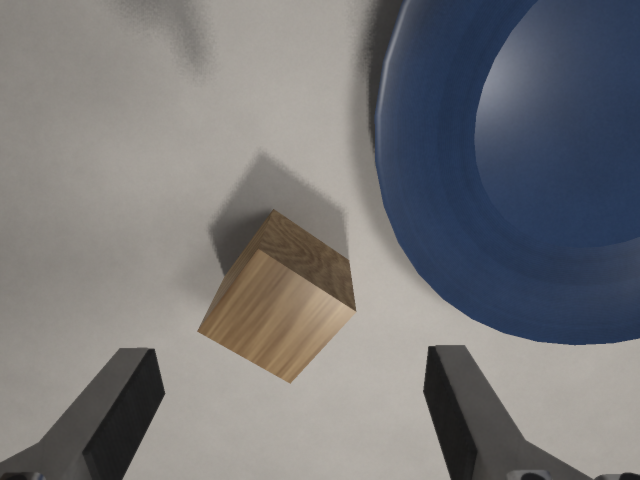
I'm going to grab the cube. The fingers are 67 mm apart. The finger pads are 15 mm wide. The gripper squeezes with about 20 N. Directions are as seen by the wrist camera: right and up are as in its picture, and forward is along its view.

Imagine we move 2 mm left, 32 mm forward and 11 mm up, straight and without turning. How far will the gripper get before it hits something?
All the way
